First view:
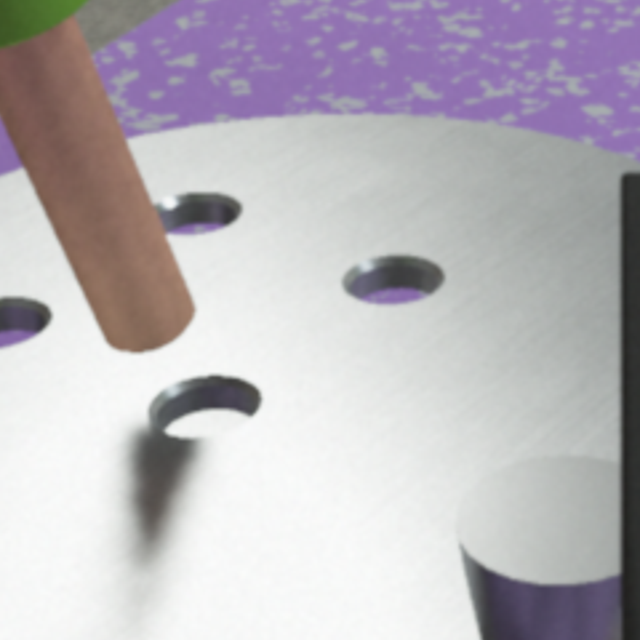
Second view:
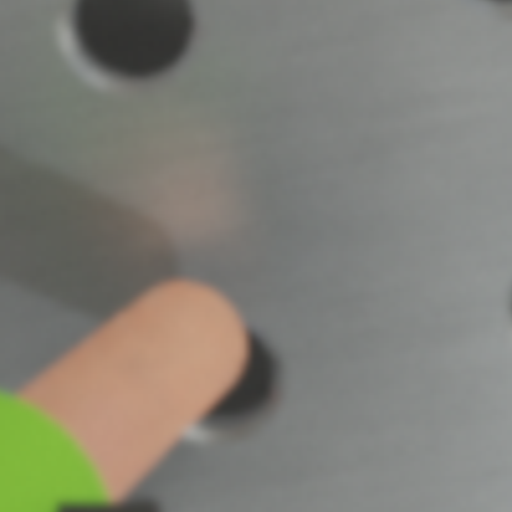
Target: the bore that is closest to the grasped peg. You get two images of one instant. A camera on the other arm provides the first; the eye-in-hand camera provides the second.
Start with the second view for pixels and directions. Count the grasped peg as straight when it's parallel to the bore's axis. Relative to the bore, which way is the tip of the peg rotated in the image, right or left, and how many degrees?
Right, 14 degrees
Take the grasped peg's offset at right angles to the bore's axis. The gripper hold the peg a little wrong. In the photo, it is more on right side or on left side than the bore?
Left side
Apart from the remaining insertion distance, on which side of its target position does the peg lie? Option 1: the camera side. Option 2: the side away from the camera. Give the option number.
1
